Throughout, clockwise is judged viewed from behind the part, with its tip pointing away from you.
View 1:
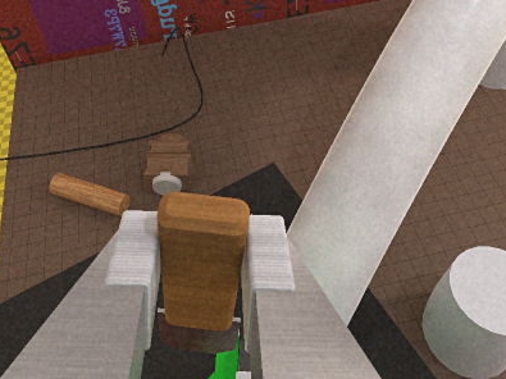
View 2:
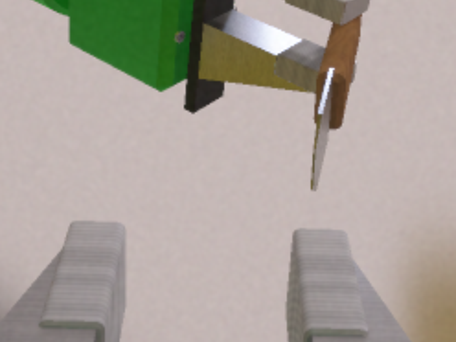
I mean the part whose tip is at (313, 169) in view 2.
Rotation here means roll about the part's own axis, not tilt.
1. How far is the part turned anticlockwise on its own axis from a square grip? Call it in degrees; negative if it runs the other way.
-5
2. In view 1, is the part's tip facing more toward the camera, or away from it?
Away
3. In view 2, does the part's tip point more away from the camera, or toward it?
Toward
